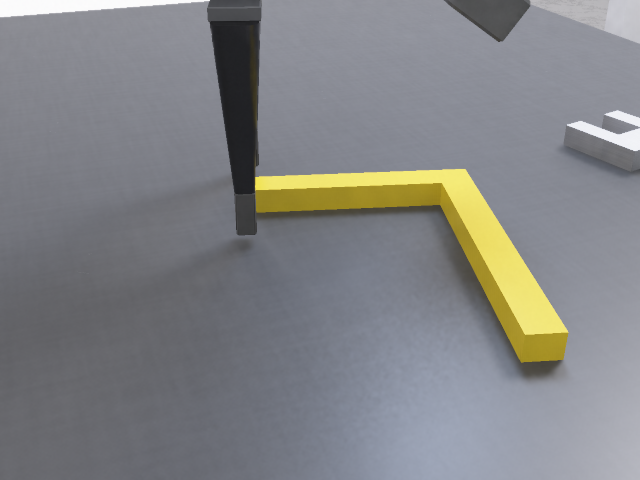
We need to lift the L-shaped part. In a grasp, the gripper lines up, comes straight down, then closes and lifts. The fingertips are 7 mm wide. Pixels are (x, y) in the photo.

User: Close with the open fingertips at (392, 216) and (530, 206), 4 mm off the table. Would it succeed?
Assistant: Yes.
